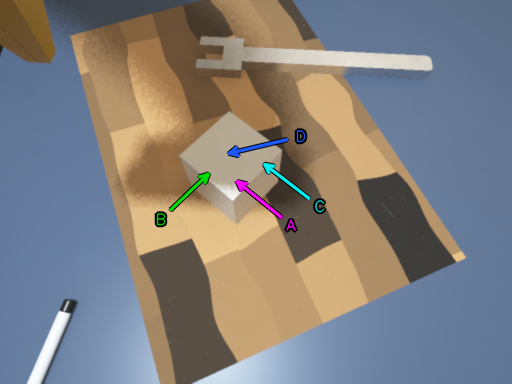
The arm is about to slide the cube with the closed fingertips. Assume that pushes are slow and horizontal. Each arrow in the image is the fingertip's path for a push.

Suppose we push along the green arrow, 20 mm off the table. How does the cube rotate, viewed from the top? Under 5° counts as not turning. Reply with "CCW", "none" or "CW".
CW
